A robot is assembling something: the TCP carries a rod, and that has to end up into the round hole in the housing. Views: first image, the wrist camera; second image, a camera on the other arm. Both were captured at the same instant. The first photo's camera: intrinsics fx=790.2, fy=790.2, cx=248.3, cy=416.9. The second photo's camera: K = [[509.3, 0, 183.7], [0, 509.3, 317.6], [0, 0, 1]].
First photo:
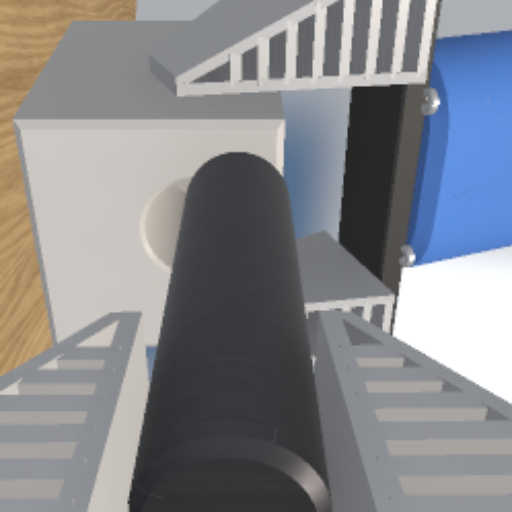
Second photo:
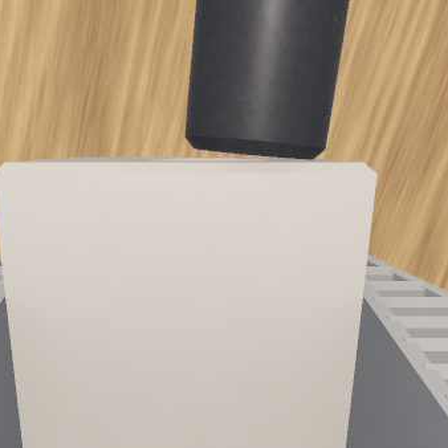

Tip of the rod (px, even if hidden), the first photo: [237, 202]
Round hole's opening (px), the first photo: [196, 231]
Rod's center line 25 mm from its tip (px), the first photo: [236, 259]
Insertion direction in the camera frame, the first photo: [-0.02, -0.63, 0.77]
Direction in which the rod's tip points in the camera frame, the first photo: [0.00, -0.56, 0.83]
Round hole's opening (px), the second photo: [205, 159]
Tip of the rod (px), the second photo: [252, 154]
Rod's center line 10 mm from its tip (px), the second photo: [263, 70]
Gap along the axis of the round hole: 0.9 mm
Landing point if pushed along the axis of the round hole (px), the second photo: [252, 160]
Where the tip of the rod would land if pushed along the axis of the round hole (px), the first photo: [237, 200]
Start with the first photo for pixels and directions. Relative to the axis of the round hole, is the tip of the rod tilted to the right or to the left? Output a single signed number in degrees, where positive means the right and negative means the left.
1
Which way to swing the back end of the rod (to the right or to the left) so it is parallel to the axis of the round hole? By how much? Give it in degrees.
1 degree right
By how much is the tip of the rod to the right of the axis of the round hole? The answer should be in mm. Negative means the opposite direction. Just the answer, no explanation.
7.3
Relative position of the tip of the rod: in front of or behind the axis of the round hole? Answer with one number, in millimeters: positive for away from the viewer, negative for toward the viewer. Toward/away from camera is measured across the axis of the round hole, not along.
-6.2
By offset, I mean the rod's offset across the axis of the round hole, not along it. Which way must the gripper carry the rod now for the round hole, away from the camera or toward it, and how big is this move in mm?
Away from the camera, 6.2 mm.
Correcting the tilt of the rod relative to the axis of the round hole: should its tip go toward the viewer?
Yes
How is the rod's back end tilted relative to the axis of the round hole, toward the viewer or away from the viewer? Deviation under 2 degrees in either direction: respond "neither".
Toward
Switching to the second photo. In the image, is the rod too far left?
No
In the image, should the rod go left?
Yes
